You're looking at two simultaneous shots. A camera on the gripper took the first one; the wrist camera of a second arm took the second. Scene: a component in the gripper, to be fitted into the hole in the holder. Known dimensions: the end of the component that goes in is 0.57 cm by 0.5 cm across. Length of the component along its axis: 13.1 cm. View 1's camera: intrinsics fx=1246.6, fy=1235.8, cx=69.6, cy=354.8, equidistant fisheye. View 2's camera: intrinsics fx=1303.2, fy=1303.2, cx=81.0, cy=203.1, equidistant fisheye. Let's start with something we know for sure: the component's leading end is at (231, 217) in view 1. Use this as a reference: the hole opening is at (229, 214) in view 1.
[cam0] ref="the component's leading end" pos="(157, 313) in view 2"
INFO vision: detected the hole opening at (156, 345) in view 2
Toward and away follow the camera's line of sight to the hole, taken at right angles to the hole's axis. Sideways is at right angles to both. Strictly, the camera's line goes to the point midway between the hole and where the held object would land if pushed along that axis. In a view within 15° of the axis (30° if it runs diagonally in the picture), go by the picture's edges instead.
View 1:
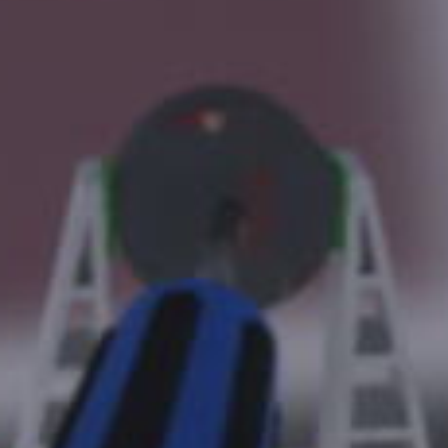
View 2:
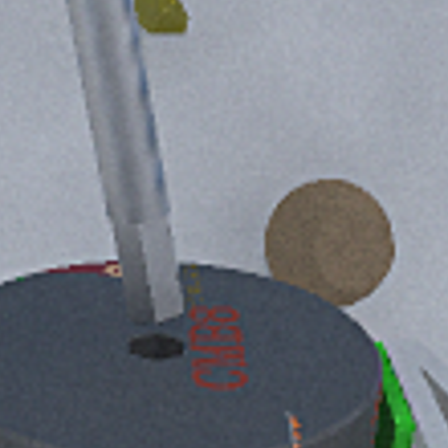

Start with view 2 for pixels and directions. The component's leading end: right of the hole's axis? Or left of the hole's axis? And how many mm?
0.0 mm

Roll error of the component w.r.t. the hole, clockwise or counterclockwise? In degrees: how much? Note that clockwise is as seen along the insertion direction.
Can't tell exactly from this view: probably between 22.0 degrees clockwise and 10.0 degrees counterclockwise. I'd look again from closer, or from another side.
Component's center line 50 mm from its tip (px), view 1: (204, 319)
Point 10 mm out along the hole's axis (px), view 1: (235, 232)
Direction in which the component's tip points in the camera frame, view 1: [0.20, -0.40, 0.89]
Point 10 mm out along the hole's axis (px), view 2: (160, 245)
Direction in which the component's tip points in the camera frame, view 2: [0.18, 0.93, 0.32]
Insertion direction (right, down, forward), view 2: [-0.01, 0.94, 0.34]
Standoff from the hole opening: 3.0 mm
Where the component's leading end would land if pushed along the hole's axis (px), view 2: (156, 343)
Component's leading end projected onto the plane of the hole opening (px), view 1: (229, 212)
